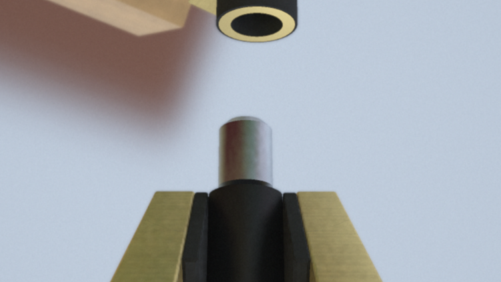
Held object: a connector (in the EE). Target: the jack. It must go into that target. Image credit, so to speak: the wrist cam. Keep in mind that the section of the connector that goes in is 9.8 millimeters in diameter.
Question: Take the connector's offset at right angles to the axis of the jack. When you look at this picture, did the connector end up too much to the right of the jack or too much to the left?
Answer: left
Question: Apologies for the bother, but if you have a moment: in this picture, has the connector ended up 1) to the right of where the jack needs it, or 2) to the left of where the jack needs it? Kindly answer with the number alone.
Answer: 2
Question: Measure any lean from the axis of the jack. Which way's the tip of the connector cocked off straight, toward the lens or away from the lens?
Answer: Away
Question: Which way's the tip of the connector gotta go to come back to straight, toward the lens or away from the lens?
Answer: Toward
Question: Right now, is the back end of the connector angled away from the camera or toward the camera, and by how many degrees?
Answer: Toward the camera, 6 degrees
